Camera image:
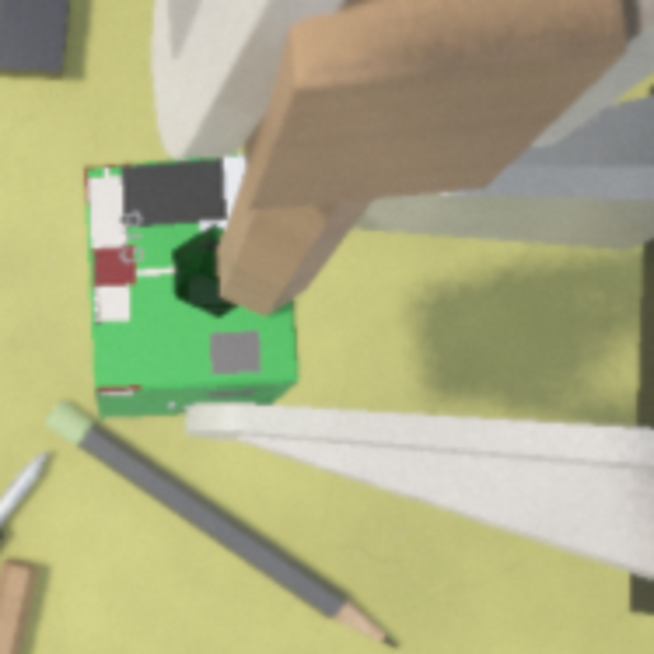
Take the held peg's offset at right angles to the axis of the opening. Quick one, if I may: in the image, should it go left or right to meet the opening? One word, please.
left
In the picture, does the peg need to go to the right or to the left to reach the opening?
It needs to go to the left.
